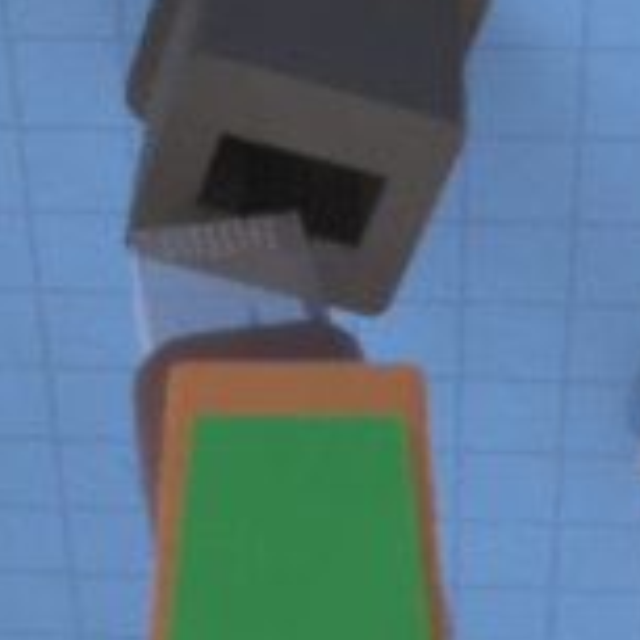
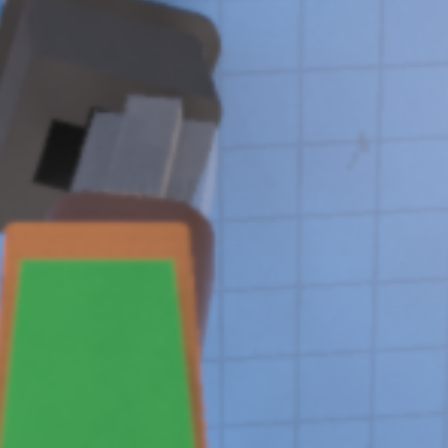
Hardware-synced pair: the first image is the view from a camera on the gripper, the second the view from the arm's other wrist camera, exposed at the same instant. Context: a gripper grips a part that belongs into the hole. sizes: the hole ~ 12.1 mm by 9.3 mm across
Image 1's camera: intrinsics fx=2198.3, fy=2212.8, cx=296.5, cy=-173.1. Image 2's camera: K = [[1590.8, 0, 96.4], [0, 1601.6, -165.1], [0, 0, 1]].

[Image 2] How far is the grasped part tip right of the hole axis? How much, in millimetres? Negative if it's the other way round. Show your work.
Tip at (155, 144), hole at (101, 165)
Gap along the axis ≈ 3.2 mm
Pushed straight in, it lands at (152, 129)
Its miss has a component of 56.8 px right
Scale that way ≈ 10.23 px/mm
Offset = 56.8 / 10.23 = 5.6 mm
Final answer: +5.6

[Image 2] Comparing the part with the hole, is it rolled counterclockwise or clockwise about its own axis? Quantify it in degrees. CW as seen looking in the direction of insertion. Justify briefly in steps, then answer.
Across its tip, its midline runs from (96, 139) to (216, 150)
Matched to the hole, that would run from (98, 124) to (213, 165)
So it's rolled about 17° counterclockwise
Final answer: 17° counterclockwise

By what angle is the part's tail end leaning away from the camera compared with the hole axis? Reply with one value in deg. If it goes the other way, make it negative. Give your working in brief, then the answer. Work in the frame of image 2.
Tip at (155, 144)
10 mm back along its center line: (140, 209)
If it were straight, that would be at (166, 195)
The difference has a component of 11.3 px away from the camera
At about 10.06 px/mm, that's 11.3 / 10.06 = 1.1 mm
Its tail end leans asin(1.1 / 10) = 6° that way, so its tip points towards the camera
Final answer: +6

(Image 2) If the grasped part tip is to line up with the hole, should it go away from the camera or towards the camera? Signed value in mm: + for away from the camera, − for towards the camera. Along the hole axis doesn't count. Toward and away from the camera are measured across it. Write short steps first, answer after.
Image 2: tip at (155, 144), hole at (101, 165)
Image 1: tip at (215, 260), hole at (290, 191)
Let g be the gap along the axis, d the offset away from image 2's camera, and s the offset to the right in image 2
s ≈ 5.6 mm
In image 2 it looks -1.2 mm out along the axis: 0.46 g + 0.89 d - 0.03 s = -1.2
In image 1 it looks 5.2 mm out along the axis: 0.67 g - 0.72 d + 0.17 s = 5.2
Solving: g = 3.3 mm, d = -2.9 mm
Final answer: +2.9

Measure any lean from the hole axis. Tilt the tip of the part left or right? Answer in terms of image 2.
Left

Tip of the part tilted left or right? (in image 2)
Right

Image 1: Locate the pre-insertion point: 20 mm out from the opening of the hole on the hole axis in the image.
(270, 410)

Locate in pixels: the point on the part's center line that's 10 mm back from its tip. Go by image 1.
(237, 348)

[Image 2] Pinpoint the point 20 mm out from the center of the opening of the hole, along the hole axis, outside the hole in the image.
(115, 275)

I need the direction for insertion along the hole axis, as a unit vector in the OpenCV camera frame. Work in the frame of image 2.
[-0.06, -0.27, 0.96]

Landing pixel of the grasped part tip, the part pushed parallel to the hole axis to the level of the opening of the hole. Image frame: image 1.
(219, 227)
